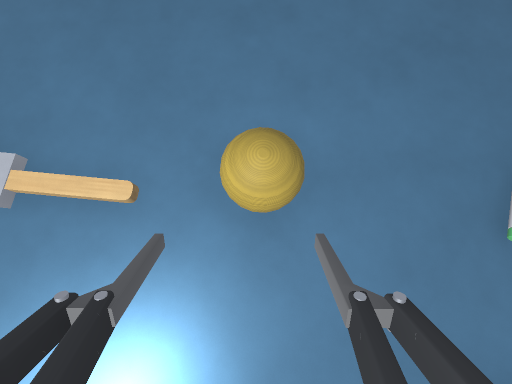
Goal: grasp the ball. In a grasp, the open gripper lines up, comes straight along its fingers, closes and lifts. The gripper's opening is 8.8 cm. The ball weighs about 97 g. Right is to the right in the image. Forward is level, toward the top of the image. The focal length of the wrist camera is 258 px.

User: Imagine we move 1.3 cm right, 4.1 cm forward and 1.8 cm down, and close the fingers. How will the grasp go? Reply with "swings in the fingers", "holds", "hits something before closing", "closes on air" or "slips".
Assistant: slips

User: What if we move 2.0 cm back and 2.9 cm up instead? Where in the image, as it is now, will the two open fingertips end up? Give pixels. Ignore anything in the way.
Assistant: [138, 280] and [331, 281]

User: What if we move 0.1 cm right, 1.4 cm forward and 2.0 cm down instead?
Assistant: [177, 221] and [308, 222]

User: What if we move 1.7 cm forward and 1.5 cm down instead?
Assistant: [174, 216] and [308, 216]

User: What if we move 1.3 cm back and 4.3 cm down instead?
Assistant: [183, 262] and [303, 263]

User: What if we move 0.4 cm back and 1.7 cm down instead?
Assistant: [173, 249] and [309, 249]

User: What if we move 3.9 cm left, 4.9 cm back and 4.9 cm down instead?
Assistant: [127, 315] and [249, 315]

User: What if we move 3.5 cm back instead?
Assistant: [158, 304] and [318, 304]

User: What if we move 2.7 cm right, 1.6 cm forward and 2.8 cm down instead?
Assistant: [218, 220] and [343, 220]
